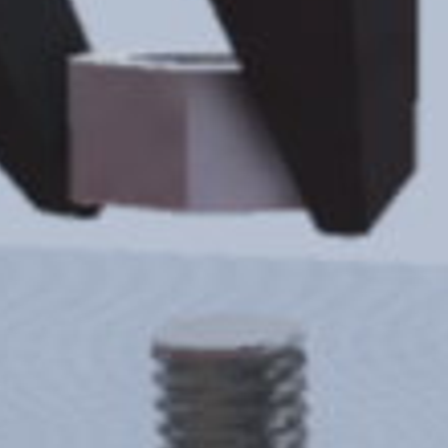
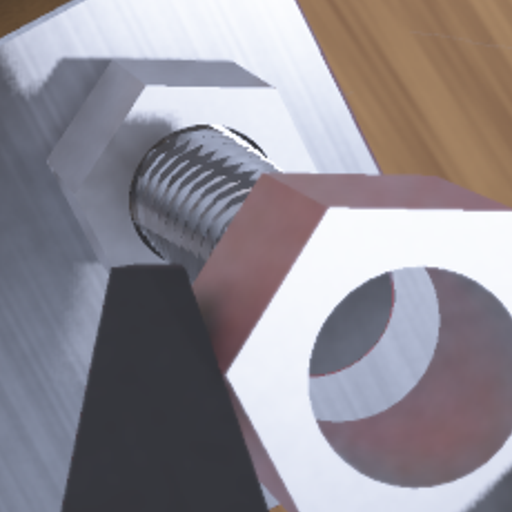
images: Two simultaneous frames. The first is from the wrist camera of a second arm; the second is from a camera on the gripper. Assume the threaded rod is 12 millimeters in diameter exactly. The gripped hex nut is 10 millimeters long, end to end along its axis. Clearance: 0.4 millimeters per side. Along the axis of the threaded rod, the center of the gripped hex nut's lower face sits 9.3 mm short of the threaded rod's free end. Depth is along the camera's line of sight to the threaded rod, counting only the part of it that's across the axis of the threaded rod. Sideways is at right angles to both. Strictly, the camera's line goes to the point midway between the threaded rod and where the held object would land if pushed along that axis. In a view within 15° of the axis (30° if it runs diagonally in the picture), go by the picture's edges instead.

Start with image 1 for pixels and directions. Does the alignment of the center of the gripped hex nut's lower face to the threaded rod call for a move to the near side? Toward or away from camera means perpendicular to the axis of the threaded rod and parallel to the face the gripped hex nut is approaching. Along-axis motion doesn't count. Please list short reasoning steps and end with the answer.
Image 1: leading end at (213, 198), threaded rod at (227, 330)
Image 2: leading end at (340, 322), threaded rod at (316, 301)
Let g be the gap along the axis, d the offset away from image 1's camera, and s the offset to the right in image 1
s ≈ -0.5 mm
In image 1 it looks 9.8 mm out along the axis: 0.97 g + 0.23 d = 9.8
In image 2 it looks 1.9 mm out along the axis: 0.52 g - 0.84 d + 0.14 s = 1.9
Solving: g = 9.3 mm, d = 3.4 mm
=> yes
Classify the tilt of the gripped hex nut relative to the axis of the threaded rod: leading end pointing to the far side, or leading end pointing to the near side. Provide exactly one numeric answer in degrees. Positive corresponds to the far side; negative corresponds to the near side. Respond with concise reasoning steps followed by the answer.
Leading end at (213, 198)
10 mm back along its center line: (213, 61)
If it were straight, that would be at (205, 63)
The difference has a component of 1.7 px to the far side
At about 2.12 px/mm, that's 1.7 / 2.12 = 0.8 mm
Its back end leans asin(0.8 / 10) = 5° that way, so its leading end points to the near side
=> -5
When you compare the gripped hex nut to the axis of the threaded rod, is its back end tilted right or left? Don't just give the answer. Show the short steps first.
Leading end at (213, 198)
10 mm back along its center line: (213, 61)
If it were straight, that would be at (205, 63)
The difference has a component of 7.8 px right
At about 13.61 px/mm, that's 7.8 / 13.61 = 0.6 mm
Its back end leans asin(0.6 / 10) = 3° that way, so its leading end points left
=> right
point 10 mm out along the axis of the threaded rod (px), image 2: (382, 362)
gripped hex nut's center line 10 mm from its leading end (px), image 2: (416, 376)
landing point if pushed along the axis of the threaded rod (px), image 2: (282, 268)
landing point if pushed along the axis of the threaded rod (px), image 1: (220, 320)
